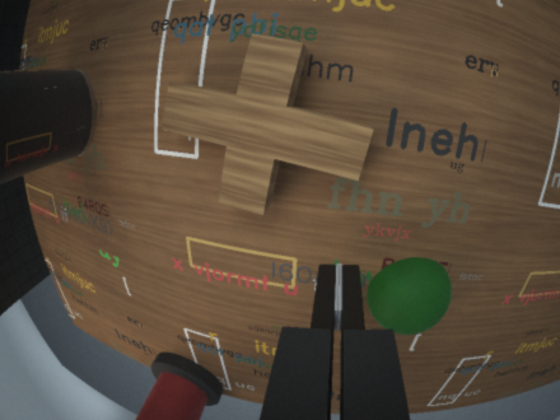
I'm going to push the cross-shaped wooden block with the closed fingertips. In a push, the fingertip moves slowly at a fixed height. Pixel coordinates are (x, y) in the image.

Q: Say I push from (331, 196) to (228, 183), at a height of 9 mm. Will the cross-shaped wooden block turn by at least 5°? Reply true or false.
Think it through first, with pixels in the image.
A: In the image, it goes mostly left.
The center of mass is at (260, 125).
The push's line passes below the center of mass.
Pushing left, below the center of mass, turns it clockwise.
Answer: true
